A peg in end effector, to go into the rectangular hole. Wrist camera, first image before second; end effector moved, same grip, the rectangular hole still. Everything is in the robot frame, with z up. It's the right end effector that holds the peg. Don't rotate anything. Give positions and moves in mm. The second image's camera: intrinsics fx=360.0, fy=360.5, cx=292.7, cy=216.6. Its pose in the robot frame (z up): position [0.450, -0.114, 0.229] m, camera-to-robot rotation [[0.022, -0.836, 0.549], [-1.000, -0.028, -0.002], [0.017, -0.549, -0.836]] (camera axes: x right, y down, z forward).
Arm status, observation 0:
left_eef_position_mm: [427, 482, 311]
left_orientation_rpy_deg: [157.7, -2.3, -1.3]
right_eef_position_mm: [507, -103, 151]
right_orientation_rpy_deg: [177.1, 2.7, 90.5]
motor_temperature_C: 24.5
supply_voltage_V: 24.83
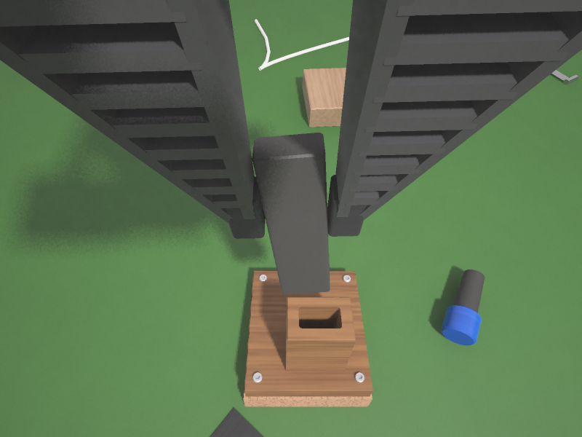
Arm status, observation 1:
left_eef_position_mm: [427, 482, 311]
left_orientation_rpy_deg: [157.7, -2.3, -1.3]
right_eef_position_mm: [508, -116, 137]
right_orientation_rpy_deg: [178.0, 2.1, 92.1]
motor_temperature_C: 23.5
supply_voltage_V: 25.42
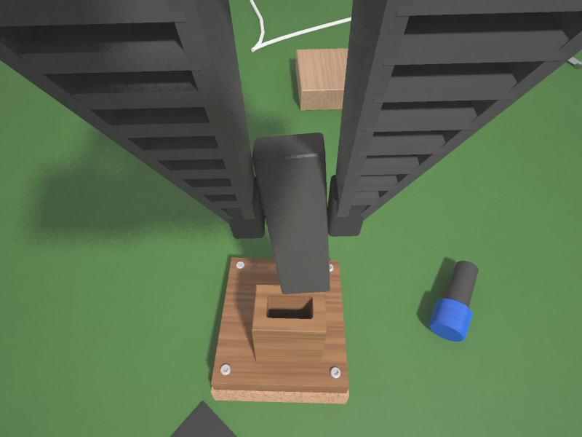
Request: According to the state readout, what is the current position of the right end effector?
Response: [508, -116, 137]
